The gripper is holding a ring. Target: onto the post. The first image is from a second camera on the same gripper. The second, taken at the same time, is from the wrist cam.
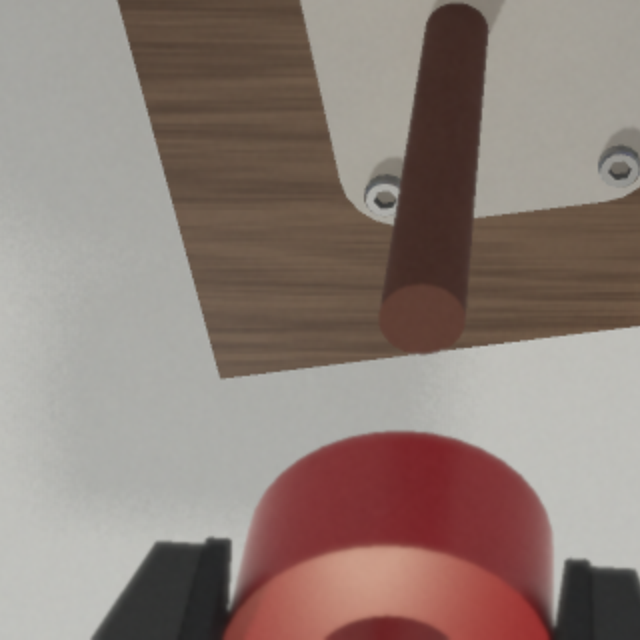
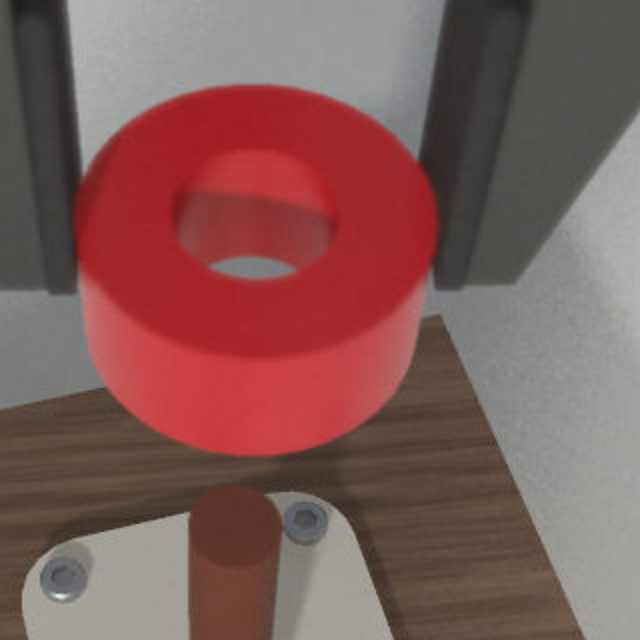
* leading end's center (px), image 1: x=401, y=547
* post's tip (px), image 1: x=422, y=319
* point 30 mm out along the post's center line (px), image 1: x=389, y=591
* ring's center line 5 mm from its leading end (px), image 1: x=395, y=603
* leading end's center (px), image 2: x=250, y=316
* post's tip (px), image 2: x=235, y=525
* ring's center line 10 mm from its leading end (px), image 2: x=255, y=220
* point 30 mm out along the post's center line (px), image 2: x=244, y=301
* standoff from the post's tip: 26.9 mm
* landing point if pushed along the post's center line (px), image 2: x=241, y=514
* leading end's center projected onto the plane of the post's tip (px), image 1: x=429, y=311
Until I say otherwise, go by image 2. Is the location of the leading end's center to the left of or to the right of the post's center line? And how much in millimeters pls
0.5 mm right
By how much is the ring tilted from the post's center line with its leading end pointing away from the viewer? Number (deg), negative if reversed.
0
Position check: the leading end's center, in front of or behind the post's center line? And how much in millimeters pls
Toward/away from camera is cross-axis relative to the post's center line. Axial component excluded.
1.0 mm behind
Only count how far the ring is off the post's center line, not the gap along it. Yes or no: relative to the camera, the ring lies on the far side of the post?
Yes
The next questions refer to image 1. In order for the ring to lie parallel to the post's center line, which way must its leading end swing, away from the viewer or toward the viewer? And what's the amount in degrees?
0°
